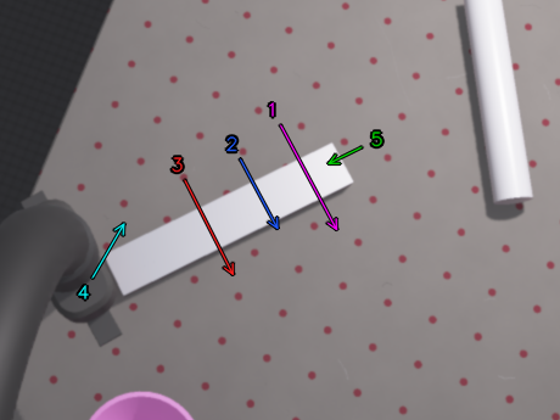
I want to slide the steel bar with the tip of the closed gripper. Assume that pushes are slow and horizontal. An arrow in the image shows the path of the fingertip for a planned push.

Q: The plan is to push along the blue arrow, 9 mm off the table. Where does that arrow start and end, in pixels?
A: From (240, 159) to (277, 228)

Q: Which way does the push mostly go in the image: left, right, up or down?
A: down

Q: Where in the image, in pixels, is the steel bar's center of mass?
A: (229, 219)

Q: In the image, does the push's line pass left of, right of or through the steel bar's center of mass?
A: Right of it

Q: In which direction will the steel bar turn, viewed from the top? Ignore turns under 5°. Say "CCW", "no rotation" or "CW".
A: CW
